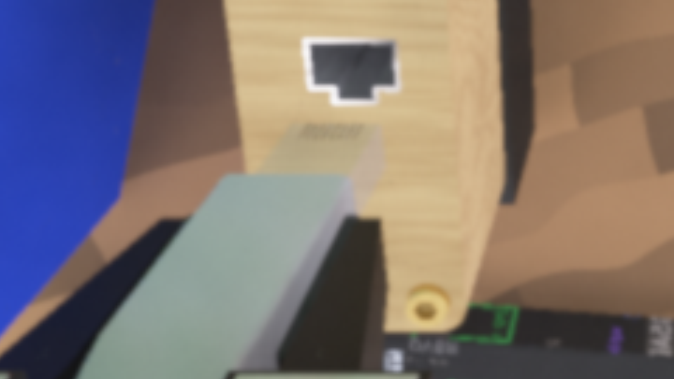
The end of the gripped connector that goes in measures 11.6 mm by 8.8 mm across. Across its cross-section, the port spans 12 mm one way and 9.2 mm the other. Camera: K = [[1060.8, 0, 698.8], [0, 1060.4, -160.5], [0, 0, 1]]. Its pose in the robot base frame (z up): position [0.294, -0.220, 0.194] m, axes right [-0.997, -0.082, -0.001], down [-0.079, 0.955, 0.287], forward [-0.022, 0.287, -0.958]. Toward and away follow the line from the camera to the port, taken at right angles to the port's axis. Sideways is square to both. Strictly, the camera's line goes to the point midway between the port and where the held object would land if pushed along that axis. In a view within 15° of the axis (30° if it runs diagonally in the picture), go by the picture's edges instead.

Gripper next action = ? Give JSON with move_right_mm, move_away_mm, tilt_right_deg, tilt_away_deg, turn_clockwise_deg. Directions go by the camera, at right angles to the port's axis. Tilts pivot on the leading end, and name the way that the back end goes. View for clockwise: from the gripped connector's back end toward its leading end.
{"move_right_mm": -4.1, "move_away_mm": -2.3, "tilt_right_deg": 2, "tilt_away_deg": -1, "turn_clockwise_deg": 2}
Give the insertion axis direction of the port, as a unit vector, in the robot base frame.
[0.00, 0.00, -1.00]
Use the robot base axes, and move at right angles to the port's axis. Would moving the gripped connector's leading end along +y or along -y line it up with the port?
-y
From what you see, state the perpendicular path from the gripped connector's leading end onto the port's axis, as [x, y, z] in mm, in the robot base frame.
[2.6, -4.0, 0.0]
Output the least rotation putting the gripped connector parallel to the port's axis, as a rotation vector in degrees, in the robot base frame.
[0, -2, 0]
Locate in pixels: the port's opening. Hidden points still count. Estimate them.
(352, 64)
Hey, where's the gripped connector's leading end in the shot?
(340, 144)
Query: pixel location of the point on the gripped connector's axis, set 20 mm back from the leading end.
(276, 244)
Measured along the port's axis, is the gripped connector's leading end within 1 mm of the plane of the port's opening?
No
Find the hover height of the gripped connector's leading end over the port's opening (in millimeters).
13.5
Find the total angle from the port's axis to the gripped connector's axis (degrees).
2
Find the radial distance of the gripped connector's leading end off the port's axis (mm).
4.7
